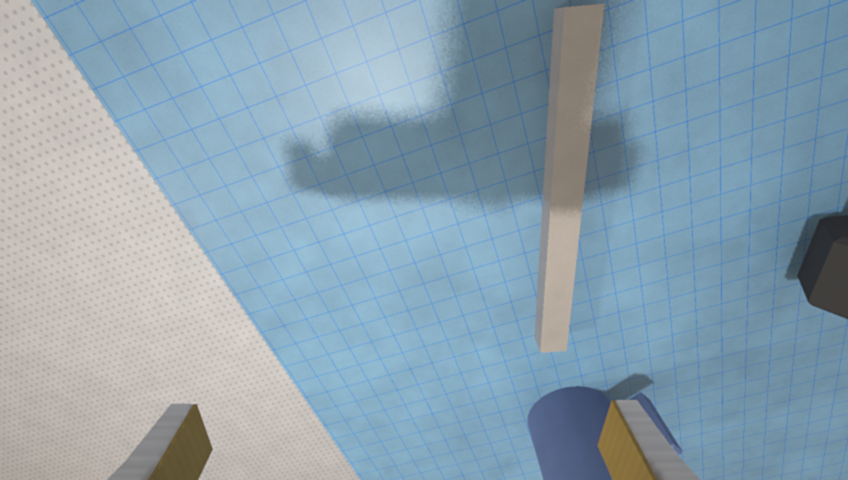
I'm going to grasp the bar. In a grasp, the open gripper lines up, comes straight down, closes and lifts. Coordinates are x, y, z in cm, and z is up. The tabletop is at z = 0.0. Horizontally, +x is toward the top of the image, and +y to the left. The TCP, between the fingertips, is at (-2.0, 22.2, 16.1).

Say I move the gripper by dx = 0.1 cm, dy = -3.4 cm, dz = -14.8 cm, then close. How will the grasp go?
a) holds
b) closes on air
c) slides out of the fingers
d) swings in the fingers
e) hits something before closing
e

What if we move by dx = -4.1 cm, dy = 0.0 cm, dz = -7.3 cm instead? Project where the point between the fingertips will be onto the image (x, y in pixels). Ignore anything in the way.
(411, 351)

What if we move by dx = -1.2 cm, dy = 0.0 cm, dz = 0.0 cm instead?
(407, 455)

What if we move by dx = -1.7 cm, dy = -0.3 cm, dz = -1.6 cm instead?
(417, 416)

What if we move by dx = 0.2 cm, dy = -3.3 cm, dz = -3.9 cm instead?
(502, 322)

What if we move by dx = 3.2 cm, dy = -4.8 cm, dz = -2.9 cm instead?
(569, 265)

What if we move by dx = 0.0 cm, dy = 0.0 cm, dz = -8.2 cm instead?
(410, 265)
